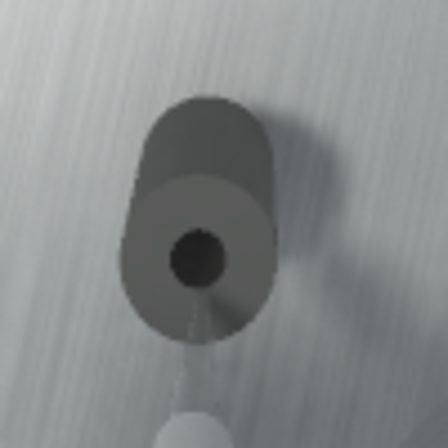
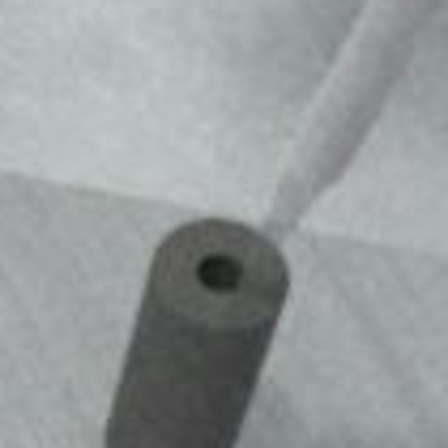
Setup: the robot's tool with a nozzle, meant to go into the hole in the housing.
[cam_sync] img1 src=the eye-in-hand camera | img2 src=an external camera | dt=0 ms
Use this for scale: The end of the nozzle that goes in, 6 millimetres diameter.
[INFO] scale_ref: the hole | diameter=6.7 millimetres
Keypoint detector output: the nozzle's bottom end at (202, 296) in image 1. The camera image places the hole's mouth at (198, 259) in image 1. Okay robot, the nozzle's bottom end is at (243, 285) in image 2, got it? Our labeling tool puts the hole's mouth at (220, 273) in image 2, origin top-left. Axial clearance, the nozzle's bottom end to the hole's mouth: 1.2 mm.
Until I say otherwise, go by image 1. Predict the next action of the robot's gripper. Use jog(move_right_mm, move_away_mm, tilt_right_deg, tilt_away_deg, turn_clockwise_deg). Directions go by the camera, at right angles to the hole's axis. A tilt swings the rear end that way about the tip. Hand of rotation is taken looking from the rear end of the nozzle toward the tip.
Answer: jog(-0.9, -3.8, -1, -9, 0)
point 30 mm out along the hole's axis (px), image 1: (189, 354)
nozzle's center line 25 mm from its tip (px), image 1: (195, 418)
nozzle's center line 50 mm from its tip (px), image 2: (366, 72)
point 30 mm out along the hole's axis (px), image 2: (266, 126)
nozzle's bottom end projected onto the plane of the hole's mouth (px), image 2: (241, 290)
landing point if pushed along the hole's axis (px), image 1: (202, 293)
